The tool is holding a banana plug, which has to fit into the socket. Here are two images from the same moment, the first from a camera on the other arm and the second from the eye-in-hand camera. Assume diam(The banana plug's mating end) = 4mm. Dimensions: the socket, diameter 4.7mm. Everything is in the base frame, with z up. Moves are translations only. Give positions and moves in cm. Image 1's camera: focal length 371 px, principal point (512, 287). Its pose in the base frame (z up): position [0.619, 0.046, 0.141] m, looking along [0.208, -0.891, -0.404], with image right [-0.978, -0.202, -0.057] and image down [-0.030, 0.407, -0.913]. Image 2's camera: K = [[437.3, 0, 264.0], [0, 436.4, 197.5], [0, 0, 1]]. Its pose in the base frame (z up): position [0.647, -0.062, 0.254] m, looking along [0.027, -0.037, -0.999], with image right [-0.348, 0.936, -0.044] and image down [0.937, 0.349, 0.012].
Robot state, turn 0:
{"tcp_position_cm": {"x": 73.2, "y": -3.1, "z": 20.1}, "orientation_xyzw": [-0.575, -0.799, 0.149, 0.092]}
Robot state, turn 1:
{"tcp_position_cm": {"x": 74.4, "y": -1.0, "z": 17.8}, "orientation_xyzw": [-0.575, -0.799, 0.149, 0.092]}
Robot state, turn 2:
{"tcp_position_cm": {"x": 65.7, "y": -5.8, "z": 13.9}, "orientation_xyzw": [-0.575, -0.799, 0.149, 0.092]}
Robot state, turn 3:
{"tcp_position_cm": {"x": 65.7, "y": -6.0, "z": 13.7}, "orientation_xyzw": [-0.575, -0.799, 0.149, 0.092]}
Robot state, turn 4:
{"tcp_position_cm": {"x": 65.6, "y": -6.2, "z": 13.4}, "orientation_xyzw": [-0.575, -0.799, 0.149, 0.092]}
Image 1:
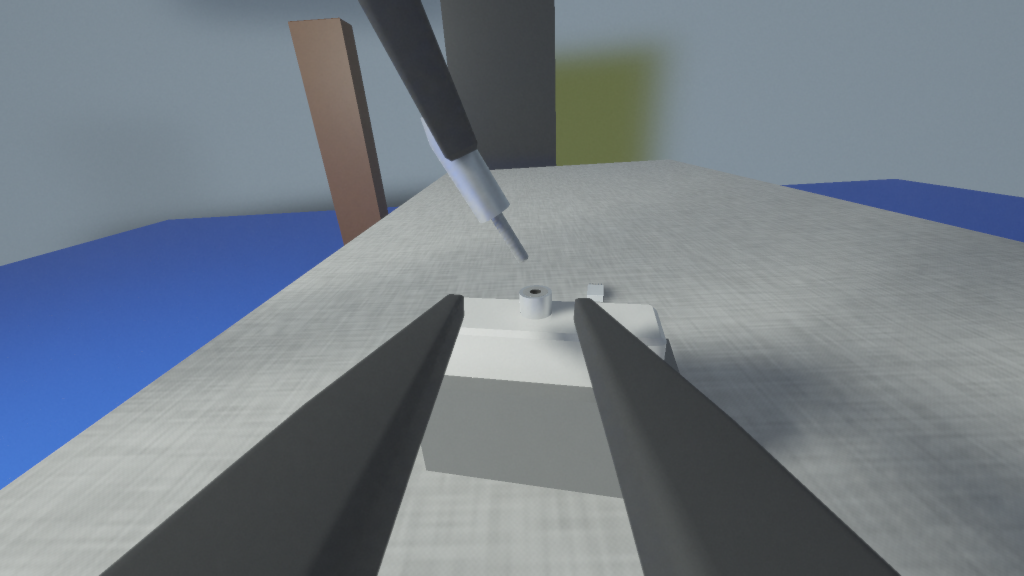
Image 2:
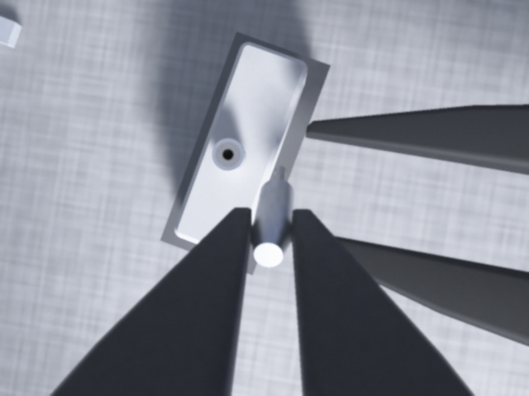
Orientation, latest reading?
[-0.575, -0.799, 0.149, 0.092]
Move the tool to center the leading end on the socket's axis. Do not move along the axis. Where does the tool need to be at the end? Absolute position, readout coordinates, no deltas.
{"x": 65.6, "y": -8.5, "z": 13.4}
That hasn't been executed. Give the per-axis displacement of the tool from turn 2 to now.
{"x": -0.1, "y": -0.4, "z": -0.5}
